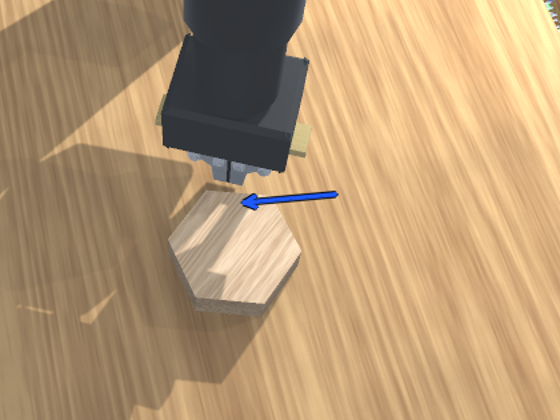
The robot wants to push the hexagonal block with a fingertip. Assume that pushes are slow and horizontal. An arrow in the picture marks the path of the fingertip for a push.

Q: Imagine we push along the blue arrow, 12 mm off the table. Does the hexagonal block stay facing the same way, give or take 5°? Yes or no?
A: No

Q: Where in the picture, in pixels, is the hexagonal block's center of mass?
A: (233, 252)
